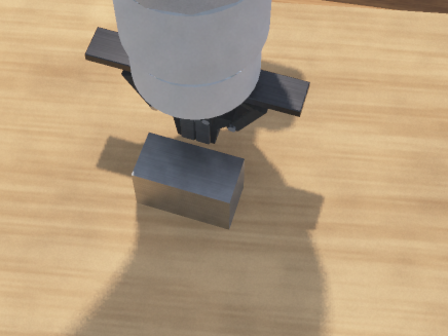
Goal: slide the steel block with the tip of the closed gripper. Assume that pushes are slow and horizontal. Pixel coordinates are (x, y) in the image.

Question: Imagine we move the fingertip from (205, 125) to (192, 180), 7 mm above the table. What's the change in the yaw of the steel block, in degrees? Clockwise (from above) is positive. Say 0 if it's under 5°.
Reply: 0
